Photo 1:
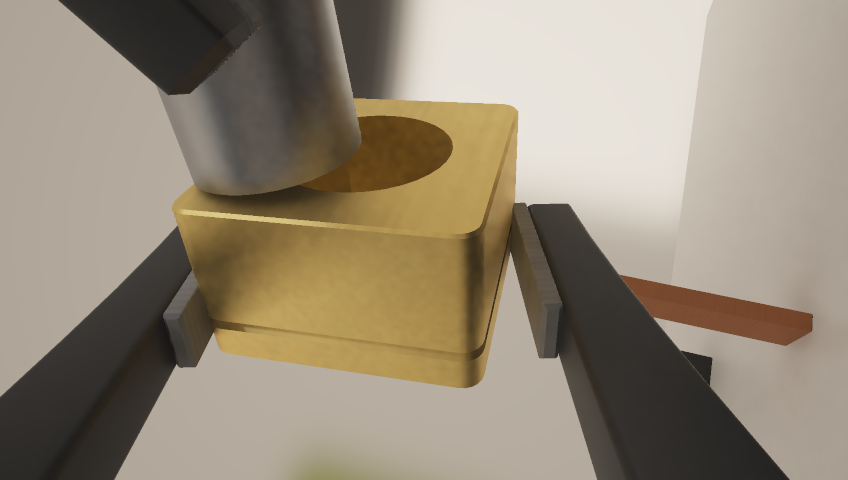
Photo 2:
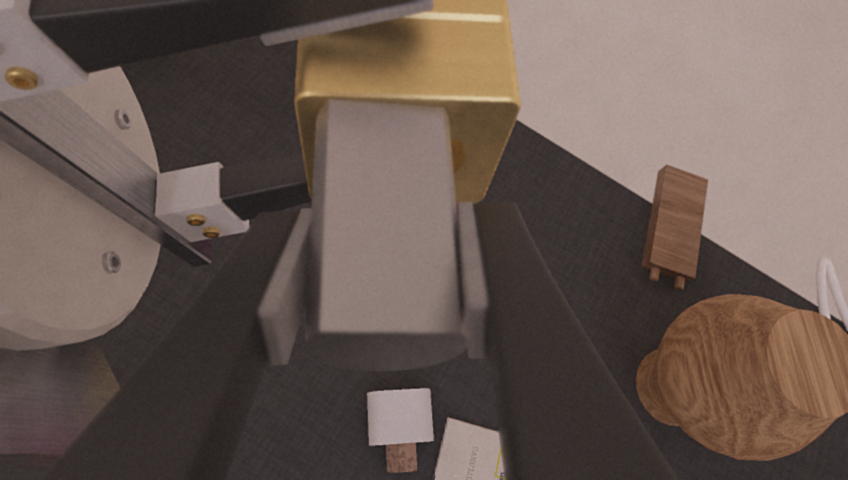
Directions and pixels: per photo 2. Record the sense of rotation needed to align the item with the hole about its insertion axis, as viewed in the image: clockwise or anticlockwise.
anticlockwise

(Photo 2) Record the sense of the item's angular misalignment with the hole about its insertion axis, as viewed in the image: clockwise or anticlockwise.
clockwise

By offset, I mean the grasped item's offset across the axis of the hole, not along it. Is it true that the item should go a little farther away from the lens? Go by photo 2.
Yes

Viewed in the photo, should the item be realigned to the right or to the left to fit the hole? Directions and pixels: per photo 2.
Right

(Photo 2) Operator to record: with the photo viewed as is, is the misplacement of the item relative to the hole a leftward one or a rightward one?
Leftward

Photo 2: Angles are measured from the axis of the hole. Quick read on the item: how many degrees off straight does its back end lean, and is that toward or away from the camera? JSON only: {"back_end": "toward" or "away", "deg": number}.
{"back_end": "toward", "deg": 4.9}
